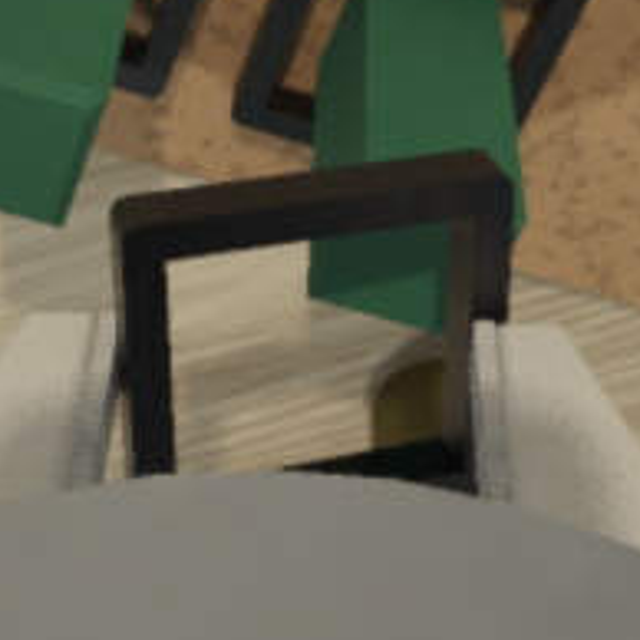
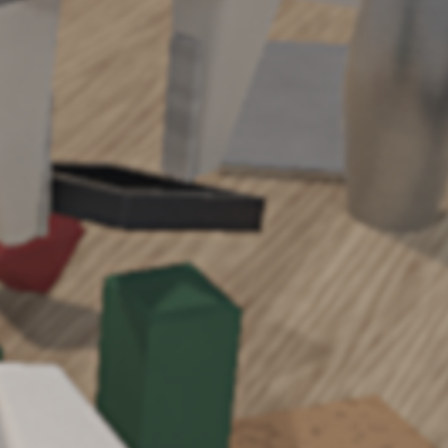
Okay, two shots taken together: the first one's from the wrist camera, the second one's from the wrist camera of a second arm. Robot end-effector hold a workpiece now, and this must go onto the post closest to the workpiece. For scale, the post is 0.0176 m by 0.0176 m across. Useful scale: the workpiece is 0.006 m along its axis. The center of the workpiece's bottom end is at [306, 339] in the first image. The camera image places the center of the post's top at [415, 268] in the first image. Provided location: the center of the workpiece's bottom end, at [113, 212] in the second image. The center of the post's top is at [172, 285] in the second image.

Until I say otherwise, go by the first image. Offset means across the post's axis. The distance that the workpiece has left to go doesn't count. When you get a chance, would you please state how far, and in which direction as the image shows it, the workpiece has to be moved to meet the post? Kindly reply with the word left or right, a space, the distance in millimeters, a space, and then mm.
right 10.6 mm
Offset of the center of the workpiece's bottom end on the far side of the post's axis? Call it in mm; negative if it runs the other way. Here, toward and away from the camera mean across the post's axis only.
-4.9
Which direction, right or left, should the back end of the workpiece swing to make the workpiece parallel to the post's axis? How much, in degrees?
left, 18°
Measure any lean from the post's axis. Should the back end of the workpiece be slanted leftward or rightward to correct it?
It should be slanted leftward.
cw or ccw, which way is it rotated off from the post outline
ccw
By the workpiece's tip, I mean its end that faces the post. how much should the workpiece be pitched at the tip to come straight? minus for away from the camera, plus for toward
+10°
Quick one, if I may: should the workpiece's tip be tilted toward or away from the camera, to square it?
Toward
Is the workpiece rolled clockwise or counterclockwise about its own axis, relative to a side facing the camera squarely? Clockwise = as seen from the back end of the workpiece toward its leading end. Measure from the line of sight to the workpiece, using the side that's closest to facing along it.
clockwise
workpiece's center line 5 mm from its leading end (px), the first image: [322, 367]
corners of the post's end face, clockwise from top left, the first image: [374, 195], [510, 236], [454, 337], [323, 300]
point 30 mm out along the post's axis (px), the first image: [424, 491]
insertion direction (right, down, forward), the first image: [-0.01, -0.57, 0.82]
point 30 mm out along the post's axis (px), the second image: [185, 128]
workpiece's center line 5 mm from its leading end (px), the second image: [118, 183]
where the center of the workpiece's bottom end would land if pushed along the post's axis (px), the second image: [108, 293]
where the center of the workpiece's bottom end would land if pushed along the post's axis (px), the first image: [311, 231]
